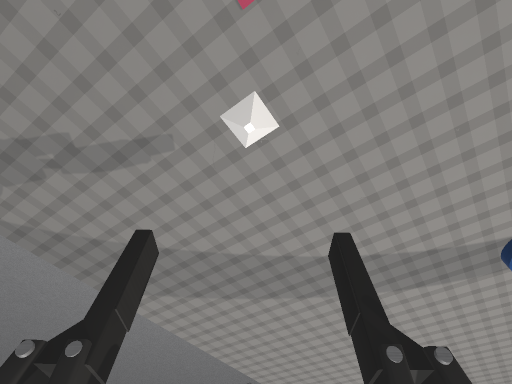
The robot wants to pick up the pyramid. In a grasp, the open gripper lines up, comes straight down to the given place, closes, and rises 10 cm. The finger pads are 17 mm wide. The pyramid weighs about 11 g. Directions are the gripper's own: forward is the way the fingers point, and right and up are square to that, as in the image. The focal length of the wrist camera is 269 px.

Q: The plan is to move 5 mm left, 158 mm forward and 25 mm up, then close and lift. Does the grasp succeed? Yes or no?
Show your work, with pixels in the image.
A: Open fingertips: [198, 92] and [293, 94]
Their height above the table: 12 mm
Way in: clear.
Between the pads: nothing. They close 7 mm short of it.
Answer: No
